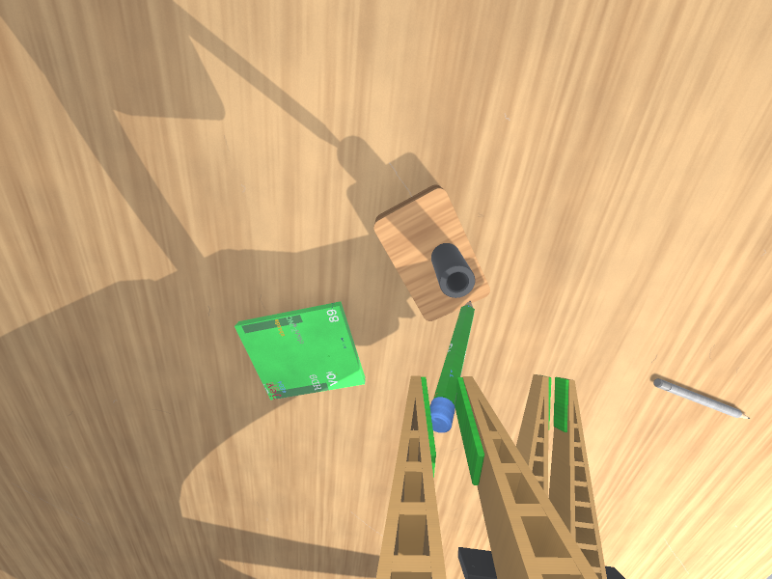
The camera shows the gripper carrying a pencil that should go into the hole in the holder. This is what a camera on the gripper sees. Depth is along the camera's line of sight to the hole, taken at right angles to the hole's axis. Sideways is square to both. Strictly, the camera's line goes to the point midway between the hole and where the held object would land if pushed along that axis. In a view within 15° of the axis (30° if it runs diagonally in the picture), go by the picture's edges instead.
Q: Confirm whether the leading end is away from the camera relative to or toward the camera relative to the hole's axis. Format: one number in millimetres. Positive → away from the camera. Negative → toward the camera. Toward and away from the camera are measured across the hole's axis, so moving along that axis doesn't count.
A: 10.4
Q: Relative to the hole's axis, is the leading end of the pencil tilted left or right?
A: Right
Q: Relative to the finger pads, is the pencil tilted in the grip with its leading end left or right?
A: Right
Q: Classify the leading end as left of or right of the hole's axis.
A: Right
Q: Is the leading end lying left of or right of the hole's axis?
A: Right
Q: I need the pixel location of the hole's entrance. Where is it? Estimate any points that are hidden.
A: x=457, y=282
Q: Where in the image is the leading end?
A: x=470, y=301
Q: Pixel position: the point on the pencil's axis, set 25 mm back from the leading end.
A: x=464, y=322
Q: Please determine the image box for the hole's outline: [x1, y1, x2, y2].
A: [447, 272, 467, 291]
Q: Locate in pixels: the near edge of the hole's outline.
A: x=453, y=273
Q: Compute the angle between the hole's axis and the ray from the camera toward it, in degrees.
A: 26
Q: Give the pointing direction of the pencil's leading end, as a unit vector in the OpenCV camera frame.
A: [0.33, -0.39, 0.86]
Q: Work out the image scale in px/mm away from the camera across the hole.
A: 1.6
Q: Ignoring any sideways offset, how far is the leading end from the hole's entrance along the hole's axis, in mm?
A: 7.8 mm
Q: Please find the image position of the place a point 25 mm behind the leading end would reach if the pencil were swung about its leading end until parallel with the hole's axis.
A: x=481, y=323
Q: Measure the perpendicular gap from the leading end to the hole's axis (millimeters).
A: 10.5
